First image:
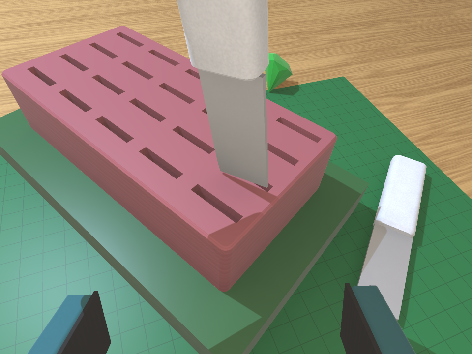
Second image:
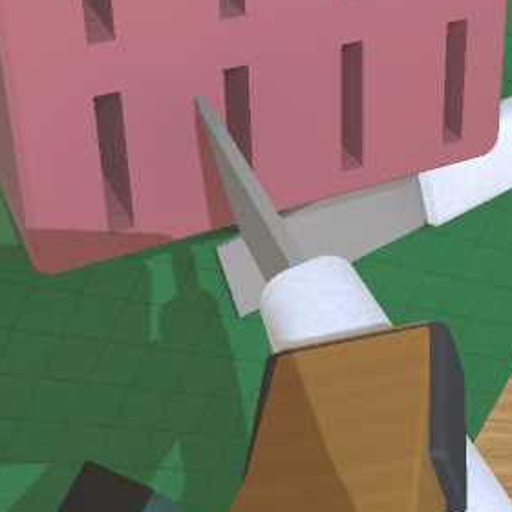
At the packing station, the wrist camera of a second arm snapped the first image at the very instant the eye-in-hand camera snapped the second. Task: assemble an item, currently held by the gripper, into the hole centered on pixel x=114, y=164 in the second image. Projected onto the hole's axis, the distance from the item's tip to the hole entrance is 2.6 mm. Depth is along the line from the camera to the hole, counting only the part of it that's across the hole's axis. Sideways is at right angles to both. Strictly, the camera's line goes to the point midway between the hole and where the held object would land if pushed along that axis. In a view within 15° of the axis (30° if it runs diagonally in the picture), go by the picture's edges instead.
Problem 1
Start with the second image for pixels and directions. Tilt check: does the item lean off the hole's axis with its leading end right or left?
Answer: Right
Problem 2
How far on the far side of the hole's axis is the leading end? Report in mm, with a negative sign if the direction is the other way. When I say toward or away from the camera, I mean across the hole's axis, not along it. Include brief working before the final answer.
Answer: The second image: leading end at (217, 155), hole at (114, 164)
The first image: leading end at (243, 178), hole at (216, 202)
Let g be the gap along the axis, d the offset away from the second image's camera, and s the offset to the right in the second image
s ≈ 14.1 mm
In the second image it looks 7.2 mm out along the axis: 0.54 g + 0.84 d - 0.06 s = 7.2
In the first image it looks 10.4 mm out along the axis: 0.59 g - 0.25 d + 0.77 s = 10.4
Solving: g = 2.6 mm, d = 7.9 mm
Answer: 7.9
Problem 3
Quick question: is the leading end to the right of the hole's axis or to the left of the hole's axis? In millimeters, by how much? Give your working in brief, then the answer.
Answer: Leading end at (217, 155), hole at (114, 164)
Gap along the axis ≈ 2.6 mm
Pushed straight in, it lands at (211, 148)
Its miss has a component of 89.3 px right
Scale that way ≈ 6.33 px/mm
Offset = 89.3 / 6.33 = 14.1 mm
Answer: 14.1 mm right
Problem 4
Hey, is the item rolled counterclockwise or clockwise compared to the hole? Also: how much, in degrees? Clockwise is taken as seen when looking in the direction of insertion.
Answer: 11° counterclockwise
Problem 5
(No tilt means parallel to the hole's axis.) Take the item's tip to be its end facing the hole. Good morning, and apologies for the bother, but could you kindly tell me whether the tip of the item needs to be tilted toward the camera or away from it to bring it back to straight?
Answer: Toward
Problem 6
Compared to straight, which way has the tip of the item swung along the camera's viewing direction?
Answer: Away from the camera
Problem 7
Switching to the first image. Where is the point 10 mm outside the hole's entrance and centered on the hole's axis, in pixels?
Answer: (216, 187)
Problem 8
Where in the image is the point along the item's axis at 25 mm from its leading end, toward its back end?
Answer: (238, 136)
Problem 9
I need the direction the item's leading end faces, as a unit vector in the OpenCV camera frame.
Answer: [0.10, 0.63, 0.77]
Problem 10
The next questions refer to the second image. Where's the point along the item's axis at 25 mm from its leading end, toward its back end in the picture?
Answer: (257, 225)
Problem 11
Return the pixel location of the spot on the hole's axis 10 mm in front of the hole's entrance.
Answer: (133, 195)
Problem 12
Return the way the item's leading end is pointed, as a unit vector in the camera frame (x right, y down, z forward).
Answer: [-0.39, -0.34, 0.85]
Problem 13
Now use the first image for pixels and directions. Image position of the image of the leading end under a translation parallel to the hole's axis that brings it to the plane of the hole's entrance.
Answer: (243, 182)
